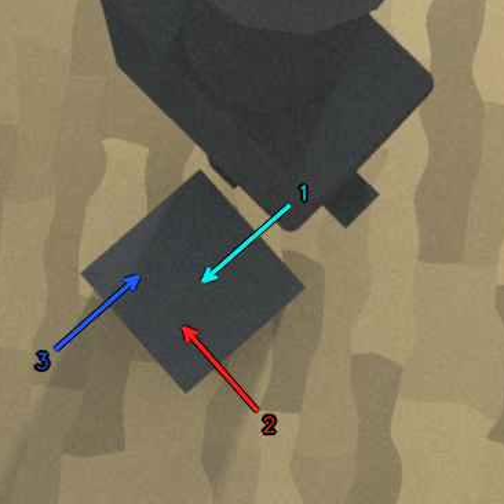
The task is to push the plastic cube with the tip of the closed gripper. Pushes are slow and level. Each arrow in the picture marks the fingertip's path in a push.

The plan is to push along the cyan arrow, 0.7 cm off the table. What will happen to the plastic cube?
It slides along with almost no turn.
